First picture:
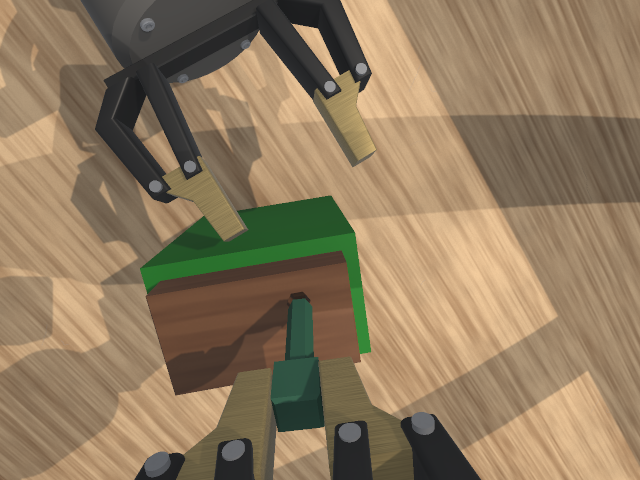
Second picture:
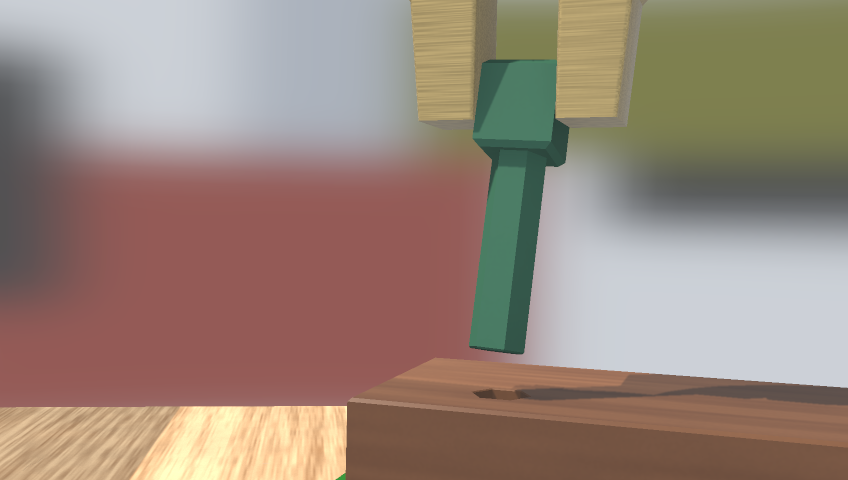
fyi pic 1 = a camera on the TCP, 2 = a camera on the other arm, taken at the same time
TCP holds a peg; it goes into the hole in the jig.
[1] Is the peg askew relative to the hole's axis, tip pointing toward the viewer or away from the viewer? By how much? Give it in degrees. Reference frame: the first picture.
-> Toward, 11°
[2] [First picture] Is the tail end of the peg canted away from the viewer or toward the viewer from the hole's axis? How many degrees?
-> Away, 11°
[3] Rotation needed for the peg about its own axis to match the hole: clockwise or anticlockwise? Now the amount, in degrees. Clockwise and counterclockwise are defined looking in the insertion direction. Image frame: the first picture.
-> Anticlockwise, 2°
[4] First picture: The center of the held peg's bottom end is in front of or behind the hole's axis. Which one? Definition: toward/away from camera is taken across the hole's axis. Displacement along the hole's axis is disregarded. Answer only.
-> In front
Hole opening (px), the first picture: (298, 302)
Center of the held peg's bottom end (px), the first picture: (300, 307)
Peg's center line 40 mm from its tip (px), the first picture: (298, 393)
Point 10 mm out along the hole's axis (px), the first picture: (298, 313)
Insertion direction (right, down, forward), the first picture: [-0.08, -0.25, 0.97]
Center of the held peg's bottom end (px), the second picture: (495, 351)
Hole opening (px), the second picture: (501, 394)
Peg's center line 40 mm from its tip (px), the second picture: (524, 113)
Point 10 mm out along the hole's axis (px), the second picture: (502, 332)
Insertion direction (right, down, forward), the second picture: [-0.02, 1.00, 0.02]
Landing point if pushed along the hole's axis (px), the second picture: (494, 394)
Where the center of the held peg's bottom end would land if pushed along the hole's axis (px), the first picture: (299, 299)
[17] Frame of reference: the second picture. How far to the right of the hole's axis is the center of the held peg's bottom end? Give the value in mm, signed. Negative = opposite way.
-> -1
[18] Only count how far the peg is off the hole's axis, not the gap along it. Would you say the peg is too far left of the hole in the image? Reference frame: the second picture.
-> Yes
